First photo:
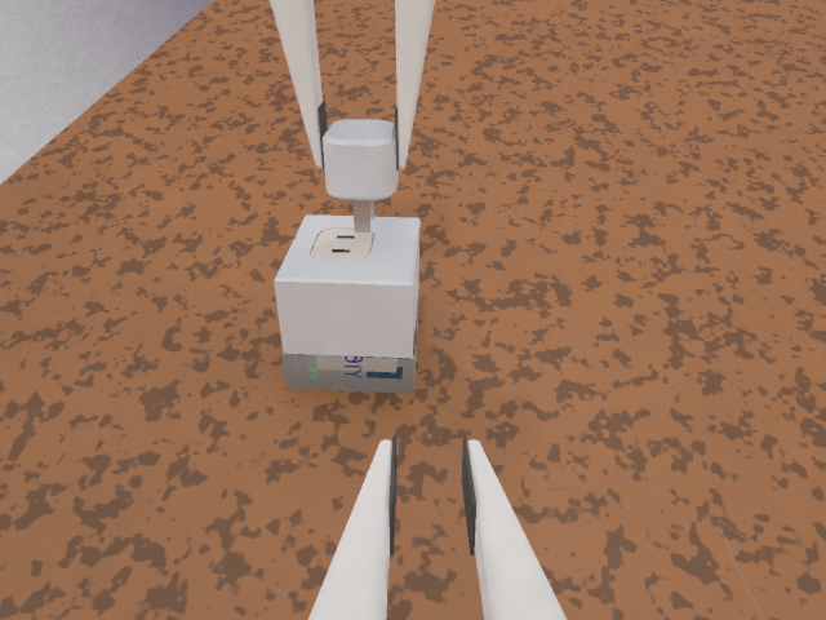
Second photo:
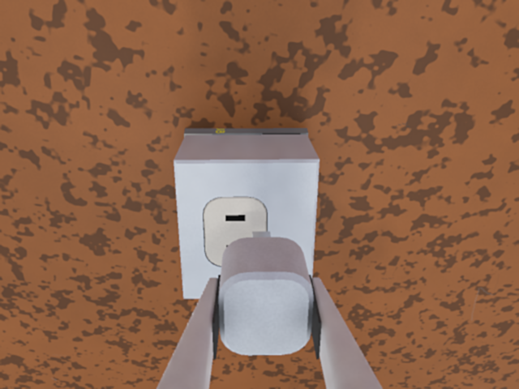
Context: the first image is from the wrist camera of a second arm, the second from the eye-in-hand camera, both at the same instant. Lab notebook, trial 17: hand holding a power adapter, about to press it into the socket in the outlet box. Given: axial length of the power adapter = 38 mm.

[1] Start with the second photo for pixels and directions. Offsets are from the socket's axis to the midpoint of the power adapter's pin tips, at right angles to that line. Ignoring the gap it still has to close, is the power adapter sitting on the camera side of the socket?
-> No

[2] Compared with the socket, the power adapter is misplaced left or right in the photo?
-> Right

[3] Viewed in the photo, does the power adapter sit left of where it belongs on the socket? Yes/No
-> No

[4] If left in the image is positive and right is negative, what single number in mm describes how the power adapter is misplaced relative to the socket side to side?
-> -9.3 mm
